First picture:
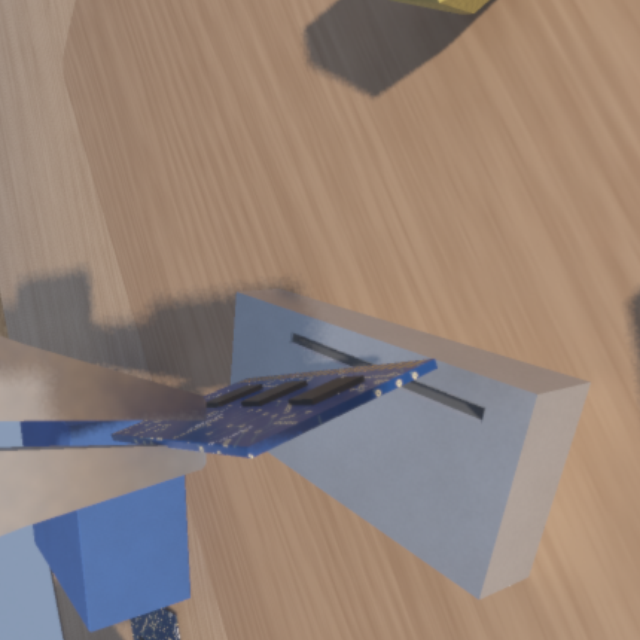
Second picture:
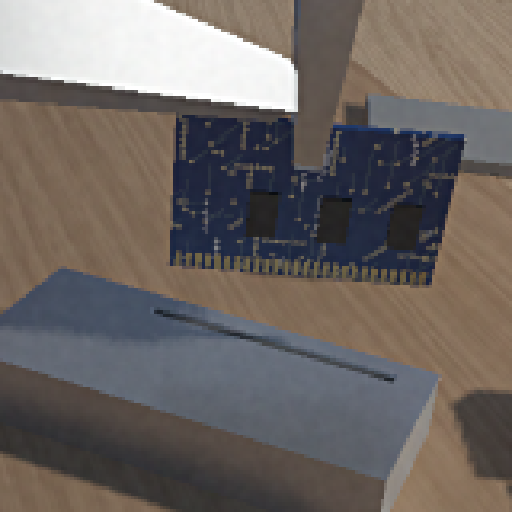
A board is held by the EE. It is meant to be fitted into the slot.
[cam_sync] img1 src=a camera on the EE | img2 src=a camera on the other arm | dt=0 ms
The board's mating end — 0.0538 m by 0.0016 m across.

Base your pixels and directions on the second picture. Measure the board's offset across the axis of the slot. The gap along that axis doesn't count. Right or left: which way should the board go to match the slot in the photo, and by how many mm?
Left, 4 mm

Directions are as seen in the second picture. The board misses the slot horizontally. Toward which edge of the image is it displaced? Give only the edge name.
right

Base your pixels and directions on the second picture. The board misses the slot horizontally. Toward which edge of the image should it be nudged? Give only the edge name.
left

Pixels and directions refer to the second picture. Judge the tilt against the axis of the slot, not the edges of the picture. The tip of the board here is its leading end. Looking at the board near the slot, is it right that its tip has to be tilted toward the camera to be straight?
Yes

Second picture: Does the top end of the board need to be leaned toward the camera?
No

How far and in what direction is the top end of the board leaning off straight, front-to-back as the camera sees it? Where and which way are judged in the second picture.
12° toward the camera

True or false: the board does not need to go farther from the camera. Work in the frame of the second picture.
True

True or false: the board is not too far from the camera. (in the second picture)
False

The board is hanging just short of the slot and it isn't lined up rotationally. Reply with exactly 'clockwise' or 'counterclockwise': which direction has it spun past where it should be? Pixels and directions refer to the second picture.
counterclockwise

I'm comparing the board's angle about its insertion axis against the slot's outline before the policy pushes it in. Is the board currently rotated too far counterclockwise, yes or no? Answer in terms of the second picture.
Yes.

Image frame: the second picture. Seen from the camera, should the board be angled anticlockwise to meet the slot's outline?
No
